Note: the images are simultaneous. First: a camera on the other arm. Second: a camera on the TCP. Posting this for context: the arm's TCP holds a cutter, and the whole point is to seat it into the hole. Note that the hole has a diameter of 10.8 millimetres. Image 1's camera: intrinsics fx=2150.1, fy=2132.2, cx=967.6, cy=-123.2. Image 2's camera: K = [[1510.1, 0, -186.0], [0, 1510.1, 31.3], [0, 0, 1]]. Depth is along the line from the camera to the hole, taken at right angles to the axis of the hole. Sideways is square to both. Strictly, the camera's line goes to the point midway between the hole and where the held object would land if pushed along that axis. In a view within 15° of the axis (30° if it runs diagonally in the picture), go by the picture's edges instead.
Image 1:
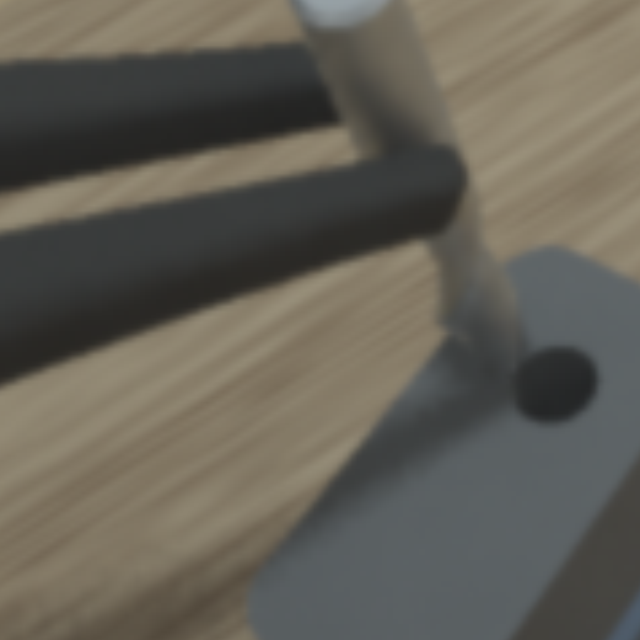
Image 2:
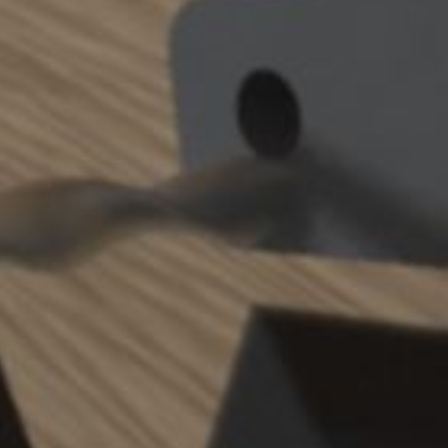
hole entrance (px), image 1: (554, 384)
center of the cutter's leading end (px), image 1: (491, 350)
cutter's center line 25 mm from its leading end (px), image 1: (453, 256)
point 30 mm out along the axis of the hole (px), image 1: (511, 256)
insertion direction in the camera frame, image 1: [0.02, 0.66, 0.75]
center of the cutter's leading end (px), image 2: (275, 197)
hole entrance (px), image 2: (267, 114)
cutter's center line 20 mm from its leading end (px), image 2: (138, 215)
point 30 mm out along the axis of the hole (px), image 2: (49, 147)
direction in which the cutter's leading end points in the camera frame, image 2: [0.89, -0.05, 0.46]
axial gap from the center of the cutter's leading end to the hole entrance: 0 mm
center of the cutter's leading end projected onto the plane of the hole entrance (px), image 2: (278, 196)
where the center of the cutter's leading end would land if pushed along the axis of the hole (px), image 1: (492, 352)
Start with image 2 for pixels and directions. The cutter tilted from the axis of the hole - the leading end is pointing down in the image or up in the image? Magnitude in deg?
2° down
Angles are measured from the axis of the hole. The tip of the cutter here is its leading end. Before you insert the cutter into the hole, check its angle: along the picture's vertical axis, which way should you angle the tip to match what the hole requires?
Up
